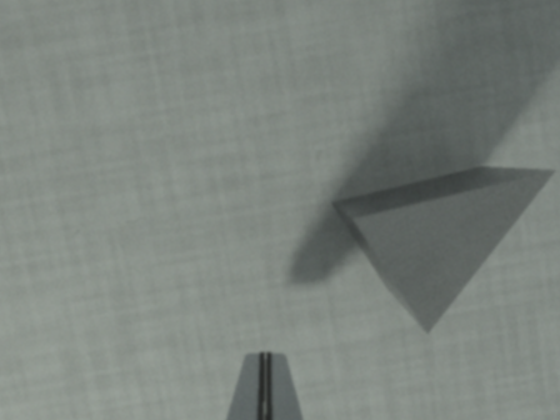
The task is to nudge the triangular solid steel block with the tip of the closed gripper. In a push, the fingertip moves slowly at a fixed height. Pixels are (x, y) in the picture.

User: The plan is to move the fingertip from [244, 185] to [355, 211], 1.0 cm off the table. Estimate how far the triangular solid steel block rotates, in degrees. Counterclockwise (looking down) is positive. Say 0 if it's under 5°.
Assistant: 0
